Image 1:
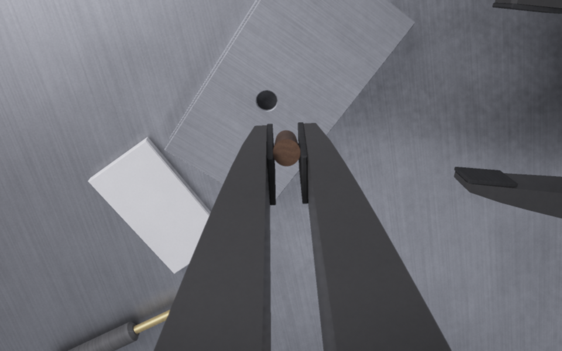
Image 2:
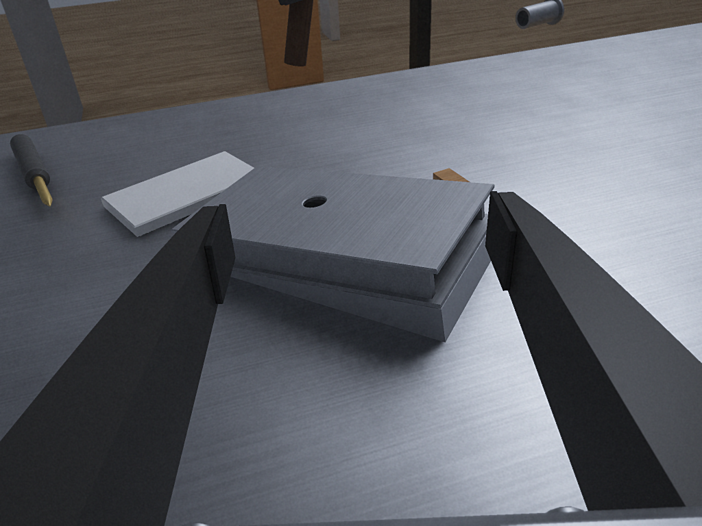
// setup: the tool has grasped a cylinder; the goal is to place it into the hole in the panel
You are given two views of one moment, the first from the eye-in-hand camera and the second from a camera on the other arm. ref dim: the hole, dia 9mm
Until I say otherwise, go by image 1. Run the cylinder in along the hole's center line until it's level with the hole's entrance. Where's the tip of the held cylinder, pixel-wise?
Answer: [283, 93]

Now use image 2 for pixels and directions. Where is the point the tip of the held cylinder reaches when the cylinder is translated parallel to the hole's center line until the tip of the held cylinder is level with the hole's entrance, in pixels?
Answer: [324, 208]

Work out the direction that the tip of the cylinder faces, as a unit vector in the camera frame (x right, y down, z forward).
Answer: [-0.15, 0.86, 0.49]

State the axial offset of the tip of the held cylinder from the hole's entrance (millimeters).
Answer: 53.3

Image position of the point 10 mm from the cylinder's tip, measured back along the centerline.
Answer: [298, 31]

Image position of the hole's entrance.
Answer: [314, 201]

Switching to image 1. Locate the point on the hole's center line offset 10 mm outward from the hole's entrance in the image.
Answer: [266, 108]

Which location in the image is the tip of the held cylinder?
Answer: [286, 140]

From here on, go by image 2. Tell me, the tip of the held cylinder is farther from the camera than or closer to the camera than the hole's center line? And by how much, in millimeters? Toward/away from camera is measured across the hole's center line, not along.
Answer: 7.3 mm closer

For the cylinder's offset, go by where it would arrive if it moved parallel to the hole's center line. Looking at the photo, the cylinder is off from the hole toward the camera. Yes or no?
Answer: Yes

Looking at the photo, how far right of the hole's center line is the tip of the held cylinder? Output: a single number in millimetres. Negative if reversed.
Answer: 3.3

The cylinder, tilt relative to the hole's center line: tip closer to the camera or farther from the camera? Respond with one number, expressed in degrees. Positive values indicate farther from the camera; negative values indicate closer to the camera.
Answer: -1

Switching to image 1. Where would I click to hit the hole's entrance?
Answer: [266, 100]

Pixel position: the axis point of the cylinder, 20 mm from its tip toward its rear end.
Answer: [286, 146]

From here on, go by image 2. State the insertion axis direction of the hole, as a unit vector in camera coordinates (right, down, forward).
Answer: [0.16, 0.83, 0.53]

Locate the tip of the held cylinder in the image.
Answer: [295, 63]

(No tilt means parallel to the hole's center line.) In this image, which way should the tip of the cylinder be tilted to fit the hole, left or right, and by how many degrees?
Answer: Right, 18 degrees

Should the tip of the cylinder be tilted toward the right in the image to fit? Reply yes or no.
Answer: yes

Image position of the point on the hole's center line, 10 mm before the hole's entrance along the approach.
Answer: [309, 177]
